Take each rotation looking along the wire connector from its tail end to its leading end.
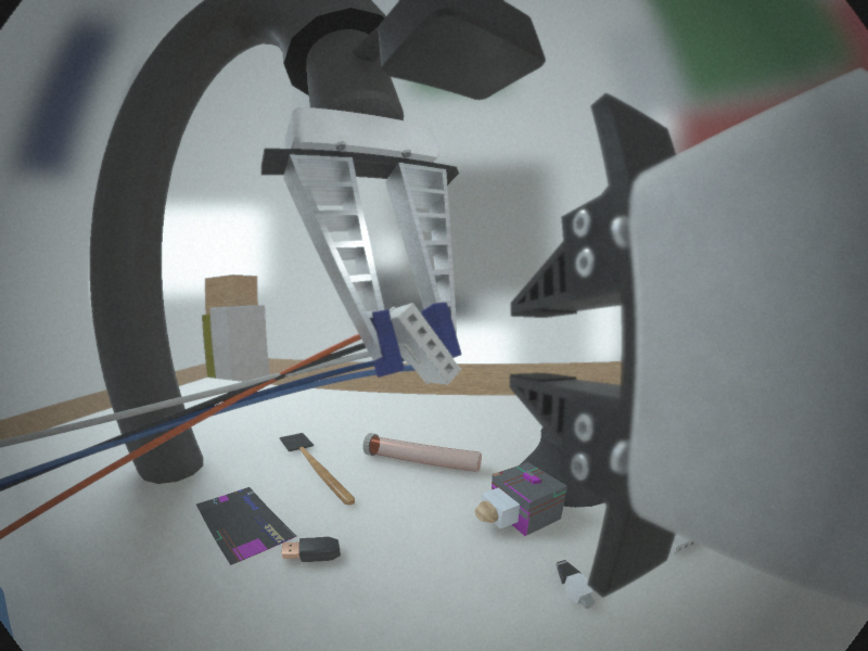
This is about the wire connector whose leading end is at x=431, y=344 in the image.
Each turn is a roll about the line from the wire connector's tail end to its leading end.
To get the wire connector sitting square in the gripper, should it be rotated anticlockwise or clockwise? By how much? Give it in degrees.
30° anticlockwise
